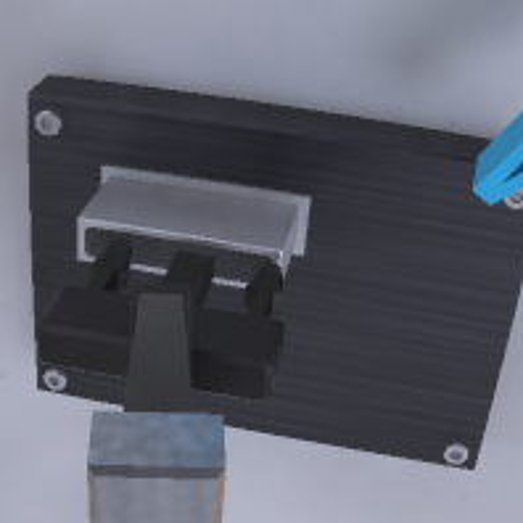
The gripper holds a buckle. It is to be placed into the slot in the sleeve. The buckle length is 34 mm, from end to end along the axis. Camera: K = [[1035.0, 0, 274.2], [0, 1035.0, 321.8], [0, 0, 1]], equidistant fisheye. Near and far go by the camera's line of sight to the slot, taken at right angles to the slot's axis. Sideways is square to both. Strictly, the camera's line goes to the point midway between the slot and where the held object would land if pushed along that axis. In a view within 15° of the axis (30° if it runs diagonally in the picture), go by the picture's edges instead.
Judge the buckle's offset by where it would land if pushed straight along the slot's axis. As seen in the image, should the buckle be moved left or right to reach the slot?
Left
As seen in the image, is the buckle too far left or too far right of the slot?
Too far right
